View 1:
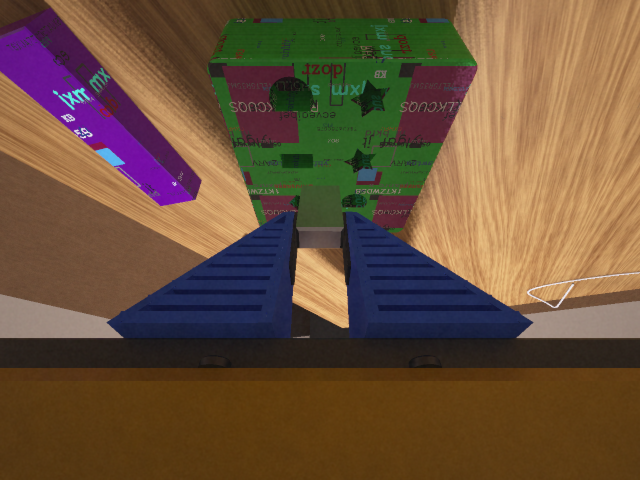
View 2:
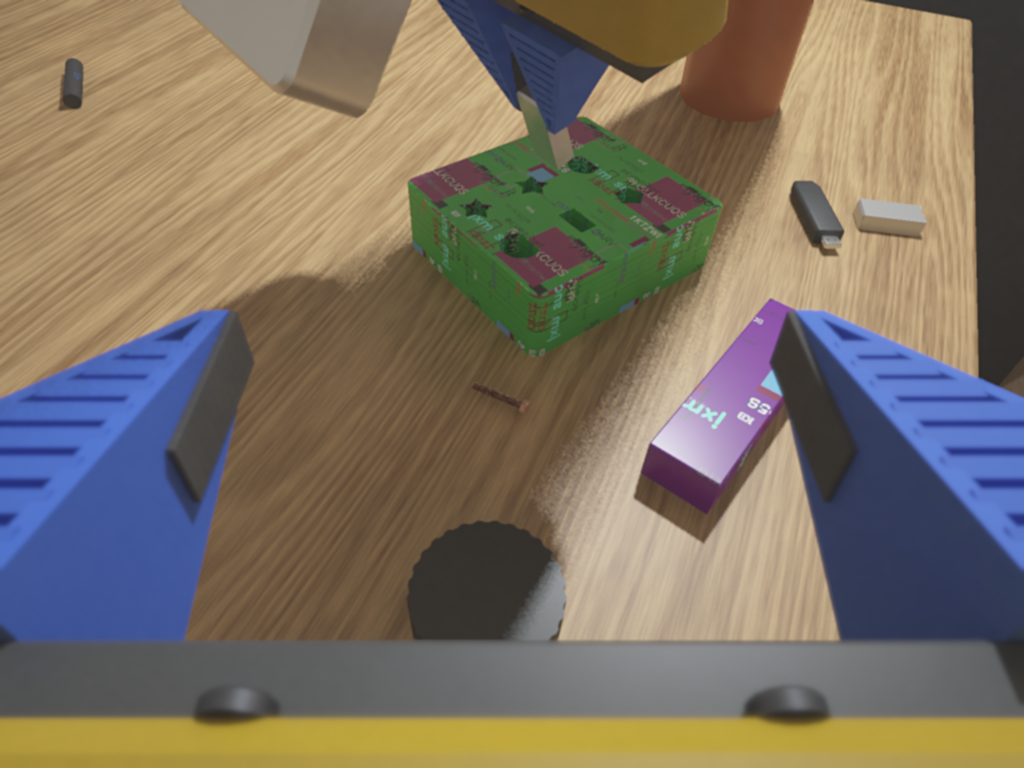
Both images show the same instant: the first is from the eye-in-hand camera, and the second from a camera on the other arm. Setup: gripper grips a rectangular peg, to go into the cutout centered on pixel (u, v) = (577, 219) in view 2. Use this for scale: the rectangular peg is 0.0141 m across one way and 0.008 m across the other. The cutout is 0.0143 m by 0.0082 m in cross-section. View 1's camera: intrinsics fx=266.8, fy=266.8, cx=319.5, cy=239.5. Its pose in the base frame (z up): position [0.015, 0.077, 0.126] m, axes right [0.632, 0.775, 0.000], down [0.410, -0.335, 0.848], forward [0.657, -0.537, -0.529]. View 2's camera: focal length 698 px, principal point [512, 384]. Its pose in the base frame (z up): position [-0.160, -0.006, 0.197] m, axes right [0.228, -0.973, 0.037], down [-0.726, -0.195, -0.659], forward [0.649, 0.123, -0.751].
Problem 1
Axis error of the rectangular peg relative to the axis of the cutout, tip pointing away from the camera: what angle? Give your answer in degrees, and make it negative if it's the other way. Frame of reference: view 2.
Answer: 15
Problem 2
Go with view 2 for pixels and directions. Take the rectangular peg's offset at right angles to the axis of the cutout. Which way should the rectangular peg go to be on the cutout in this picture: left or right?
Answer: right
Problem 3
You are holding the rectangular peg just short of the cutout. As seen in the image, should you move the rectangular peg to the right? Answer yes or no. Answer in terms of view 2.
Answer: Yes
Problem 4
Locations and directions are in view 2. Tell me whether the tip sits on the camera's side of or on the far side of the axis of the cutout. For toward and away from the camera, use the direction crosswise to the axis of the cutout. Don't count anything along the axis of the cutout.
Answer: Far side
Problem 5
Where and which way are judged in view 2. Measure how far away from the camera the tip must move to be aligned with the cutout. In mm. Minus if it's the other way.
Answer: -3.5
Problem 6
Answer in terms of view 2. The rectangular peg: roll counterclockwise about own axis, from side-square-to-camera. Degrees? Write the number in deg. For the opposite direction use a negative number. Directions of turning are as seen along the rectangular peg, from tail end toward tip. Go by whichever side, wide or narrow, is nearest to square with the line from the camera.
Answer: 30
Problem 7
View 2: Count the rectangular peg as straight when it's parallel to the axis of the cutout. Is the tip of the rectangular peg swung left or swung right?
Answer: It's swung right.
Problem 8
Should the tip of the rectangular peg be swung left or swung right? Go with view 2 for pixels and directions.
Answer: It should be swung left.
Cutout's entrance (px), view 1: [297, 161]
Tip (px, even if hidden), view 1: [320, 194]
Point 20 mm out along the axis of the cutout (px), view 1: [294, 195]
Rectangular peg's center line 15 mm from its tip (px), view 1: [320, 214]
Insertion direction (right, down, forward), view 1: [0.00, -0.85, 0.53]
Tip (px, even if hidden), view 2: [554, 156]
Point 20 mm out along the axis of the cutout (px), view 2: [583, 175]
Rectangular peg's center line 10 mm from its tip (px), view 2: [548, 136]
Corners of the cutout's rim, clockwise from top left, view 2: [557, 214], [573, 207], [597, 224], [581, 232]
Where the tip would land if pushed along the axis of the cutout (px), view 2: [549, 211]
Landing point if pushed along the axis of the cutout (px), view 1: [320, 151]
